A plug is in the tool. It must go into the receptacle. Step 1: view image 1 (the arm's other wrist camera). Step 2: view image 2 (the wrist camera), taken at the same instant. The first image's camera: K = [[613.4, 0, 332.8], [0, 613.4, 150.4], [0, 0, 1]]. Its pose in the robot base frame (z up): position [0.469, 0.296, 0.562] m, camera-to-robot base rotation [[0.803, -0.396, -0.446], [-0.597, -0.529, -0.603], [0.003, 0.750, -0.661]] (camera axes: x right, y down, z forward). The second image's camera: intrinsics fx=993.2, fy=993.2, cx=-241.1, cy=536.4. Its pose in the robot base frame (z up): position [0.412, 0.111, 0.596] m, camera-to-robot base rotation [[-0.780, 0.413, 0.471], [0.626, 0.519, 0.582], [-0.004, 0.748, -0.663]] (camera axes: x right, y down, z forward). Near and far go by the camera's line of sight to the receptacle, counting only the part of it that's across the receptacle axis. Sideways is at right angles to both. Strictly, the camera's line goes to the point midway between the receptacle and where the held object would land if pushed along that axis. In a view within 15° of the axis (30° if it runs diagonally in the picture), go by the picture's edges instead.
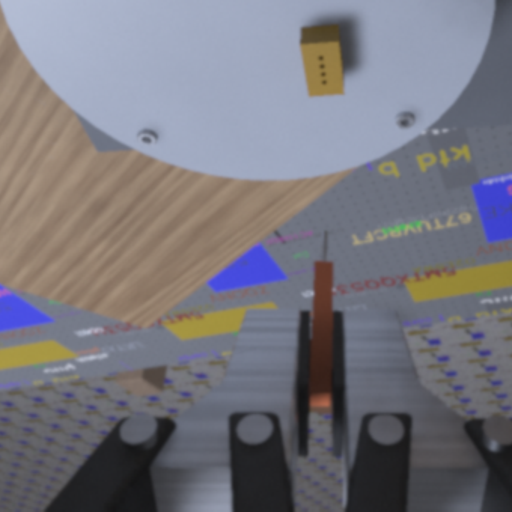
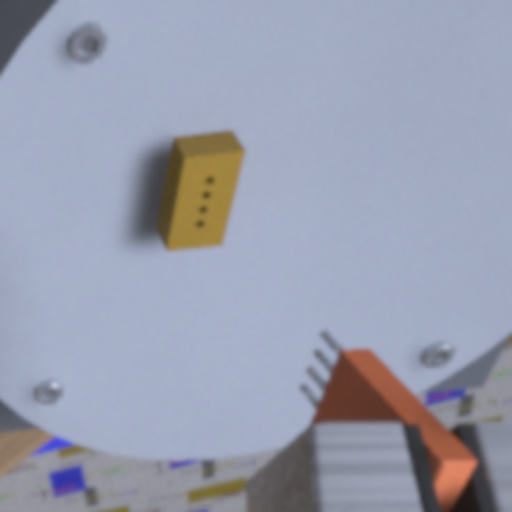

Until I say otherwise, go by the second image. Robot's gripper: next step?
Tilt the plug's back end 6 degrees left and 6 degrees away from the camera, pivoting on its tip. Twist it 6 degrees counterclockwise, as seen from its back end. Move the plug 2.1 mm left and 3.7 mm away from the camera. Then push it straight in.
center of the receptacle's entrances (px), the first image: (323, 70)
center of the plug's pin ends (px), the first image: (324, 240)
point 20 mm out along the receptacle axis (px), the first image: (322, 131)
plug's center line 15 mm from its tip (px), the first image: (322, 315)
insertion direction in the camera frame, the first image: [0.00, -0.75, 0.66]
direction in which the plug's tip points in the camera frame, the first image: [0.02, -0.84, 0.55]
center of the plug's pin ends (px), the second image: (313, 360)
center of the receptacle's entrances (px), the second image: (204, 203)
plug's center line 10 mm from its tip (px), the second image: (350, 404)
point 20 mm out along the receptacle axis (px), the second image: (244, 275)
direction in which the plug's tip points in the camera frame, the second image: [-0.01, -0.65, 0.76]
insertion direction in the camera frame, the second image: [0.00, -0.75, 0.66]
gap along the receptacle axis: 45.1 mm
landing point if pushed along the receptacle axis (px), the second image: (208, 178)
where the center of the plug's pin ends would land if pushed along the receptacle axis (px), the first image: (326, 83)
